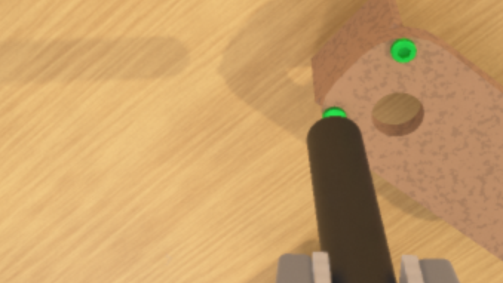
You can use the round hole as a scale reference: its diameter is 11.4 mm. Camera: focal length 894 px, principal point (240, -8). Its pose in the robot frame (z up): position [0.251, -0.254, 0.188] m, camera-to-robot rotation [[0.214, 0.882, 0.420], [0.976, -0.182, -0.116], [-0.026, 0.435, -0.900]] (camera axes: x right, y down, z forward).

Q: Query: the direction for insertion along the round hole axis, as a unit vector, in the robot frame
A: [0.00, 0.00, -1.00]
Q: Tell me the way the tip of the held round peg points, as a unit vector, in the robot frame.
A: [0.05, -0.04, -1.00]
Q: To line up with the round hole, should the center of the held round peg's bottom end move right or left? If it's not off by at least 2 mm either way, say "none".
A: Right
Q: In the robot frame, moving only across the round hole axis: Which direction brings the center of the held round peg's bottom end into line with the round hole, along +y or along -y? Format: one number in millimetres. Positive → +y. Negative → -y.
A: 13.8
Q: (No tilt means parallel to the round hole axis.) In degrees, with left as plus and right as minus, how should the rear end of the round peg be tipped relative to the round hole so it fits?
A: +2.1°
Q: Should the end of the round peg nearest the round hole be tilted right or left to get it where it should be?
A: right
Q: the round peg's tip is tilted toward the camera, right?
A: no
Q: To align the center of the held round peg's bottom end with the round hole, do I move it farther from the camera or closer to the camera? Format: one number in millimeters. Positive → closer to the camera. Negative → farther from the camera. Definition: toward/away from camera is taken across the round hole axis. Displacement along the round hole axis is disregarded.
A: -7.0
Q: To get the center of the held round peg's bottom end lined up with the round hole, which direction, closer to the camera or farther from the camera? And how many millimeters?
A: Farther, 7.0 mm
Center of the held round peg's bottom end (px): (334, 139)
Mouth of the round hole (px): (397, 114)
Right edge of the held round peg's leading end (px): (361, 134)
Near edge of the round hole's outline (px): (394, 92)
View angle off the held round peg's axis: 32.2 degrees
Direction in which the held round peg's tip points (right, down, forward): [0.00, -0.38, 0.93]
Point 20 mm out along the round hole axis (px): (411, 171)
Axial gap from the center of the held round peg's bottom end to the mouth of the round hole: 15.3 mm
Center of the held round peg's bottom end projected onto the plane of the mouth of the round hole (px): (329, 98)
